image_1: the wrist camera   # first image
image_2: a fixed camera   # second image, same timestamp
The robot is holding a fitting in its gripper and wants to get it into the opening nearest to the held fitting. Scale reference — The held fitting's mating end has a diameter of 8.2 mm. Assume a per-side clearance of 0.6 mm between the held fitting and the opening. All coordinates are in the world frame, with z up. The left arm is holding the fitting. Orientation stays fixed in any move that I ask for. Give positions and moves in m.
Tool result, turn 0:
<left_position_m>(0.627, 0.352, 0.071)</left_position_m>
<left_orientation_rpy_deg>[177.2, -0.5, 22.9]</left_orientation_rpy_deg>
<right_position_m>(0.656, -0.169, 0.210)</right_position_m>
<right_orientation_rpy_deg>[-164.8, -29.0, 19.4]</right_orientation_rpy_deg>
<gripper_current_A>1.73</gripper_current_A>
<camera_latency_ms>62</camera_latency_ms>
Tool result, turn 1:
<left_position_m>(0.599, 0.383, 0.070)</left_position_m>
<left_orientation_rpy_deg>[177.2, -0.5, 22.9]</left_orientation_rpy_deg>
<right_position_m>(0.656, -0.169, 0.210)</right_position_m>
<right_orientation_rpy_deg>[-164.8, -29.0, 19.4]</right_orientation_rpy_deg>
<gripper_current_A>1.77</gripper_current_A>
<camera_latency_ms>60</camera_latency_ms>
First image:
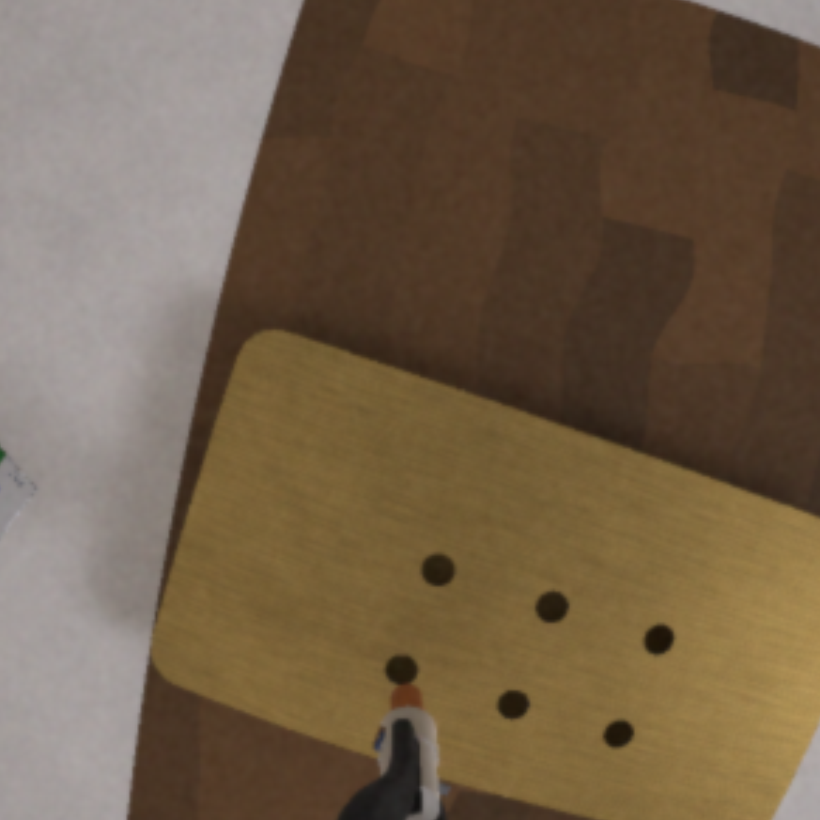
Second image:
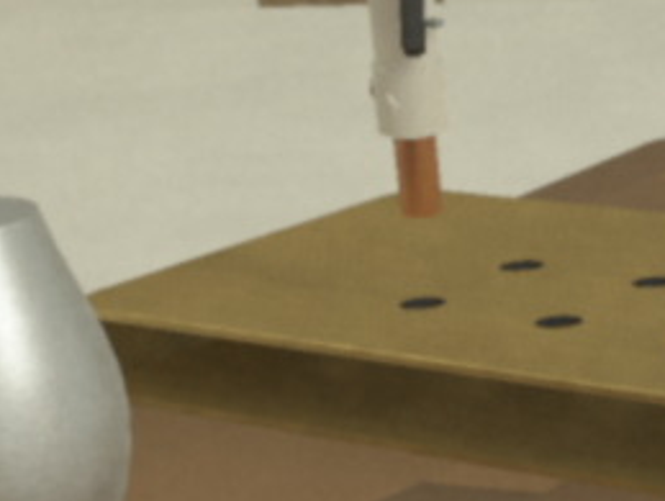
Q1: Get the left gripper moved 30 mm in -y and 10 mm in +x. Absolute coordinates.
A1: (0.609, 0.353, 0.070)
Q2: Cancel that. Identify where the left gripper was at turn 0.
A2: (0.627, 0.352, 0.071)
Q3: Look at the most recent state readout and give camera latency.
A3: 60 ms
